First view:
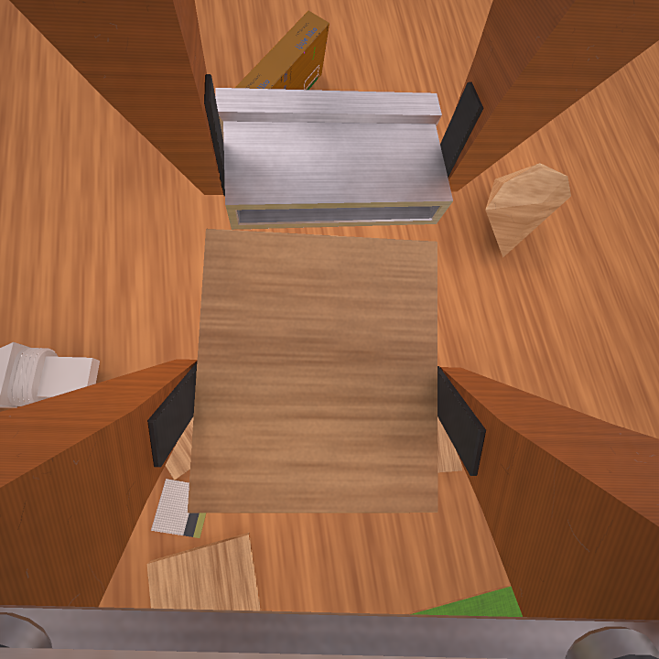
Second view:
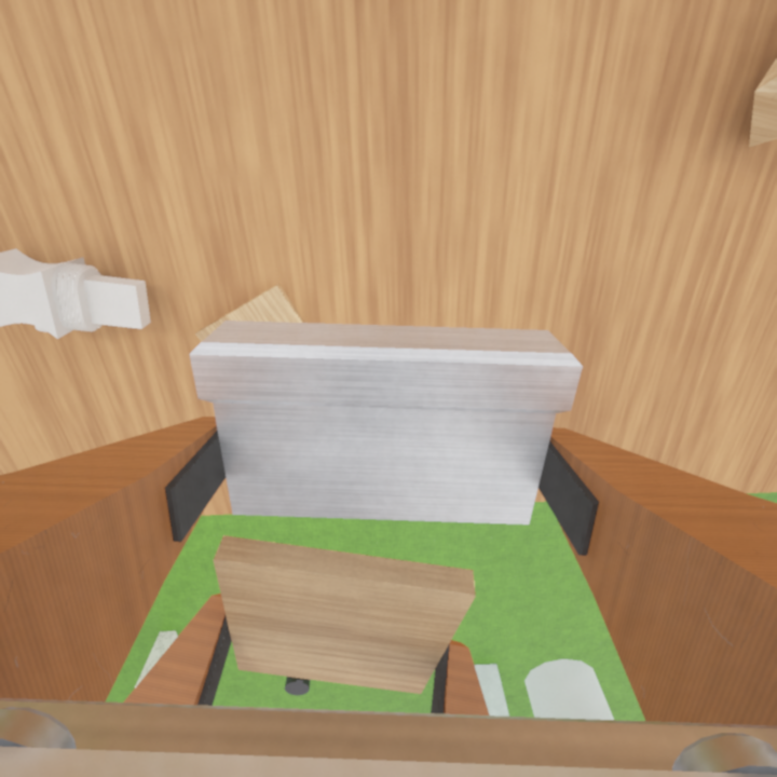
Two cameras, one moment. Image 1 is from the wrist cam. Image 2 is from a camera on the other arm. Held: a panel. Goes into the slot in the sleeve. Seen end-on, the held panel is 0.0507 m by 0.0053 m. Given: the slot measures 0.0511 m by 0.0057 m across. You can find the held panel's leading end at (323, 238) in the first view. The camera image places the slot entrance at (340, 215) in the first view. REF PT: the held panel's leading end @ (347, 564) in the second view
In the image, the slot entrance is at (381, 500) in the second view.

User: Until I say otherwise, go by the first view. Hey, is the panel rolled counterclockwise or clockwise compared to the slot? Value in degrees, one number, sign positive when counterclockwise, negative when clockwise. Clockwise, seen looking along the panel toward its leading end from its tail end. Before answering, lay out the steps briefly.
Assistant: Across its leading end, its midline runs from (208, 232) to (432, 244)
Matched to the slot, that would run from (207, 230) to (431, 246)
So it's rolled about 2° counterclockwise
Answer: 2
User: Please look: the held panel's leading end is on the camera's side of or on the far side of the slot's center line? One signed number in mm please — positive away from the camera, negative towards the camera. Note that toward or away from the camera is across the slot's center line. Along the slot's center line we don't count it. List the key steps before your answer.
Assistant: The first view: leading end at (323, 238), slot at (340, 215)
The second view: leading end at (347, 564), slot at (381, 500)
Let g be the gap along the axis, d the offset away from the first view's camera, and s the offset to the right in the first view
s ≈ -4.8 mm
In the first view it looks 4.4 mm out along the axis: 0.84 g + 0.54 d + 0.02 s = 4.4
In the second view it looks 12.4 mm out along the axis: 0.74 g - 0.66 d + 0.13 s = 12.4
Solving: g = 10.5 mm, d = -8.0 mm
Answer: -8.0
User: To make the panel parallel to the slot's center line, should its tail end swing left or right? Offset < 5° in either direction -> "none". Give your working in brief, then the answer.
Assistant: Leading end at (323, 238)
50 mm back along its center line: (316, 468)
If it were straight, that would be at (349, 476)
The difference has a component of 35.5 px left
At about 5.01 px/mm, that's 35.5 / 5.01 = 7.1 mm
Its tail end leans asin(7.1 / 50) = 8° that way, so its leading end points right
Answer: right
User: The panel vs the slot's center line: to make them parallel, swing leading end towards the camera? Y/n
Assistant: no
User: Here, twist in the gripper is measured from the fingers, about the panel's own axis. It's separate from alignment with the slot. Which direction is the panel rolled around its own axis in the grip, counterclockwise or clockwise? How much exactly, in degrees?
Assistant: clockwise, 4°
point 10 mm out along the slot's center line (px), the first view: (345, 250)
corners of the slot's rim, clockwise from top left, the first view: (236, 210), (440, 206), (431, 219), (239, 224)
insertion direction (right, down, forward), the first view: [-0.10, -0.96, 0.28]
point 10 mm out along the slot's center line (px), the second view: (379, 536)
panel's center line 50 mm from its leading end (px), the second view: (333, 660)
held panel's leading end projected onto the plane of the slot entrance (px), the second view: (346, 524)
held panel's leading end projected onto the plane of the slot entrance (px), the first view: (319, 199)
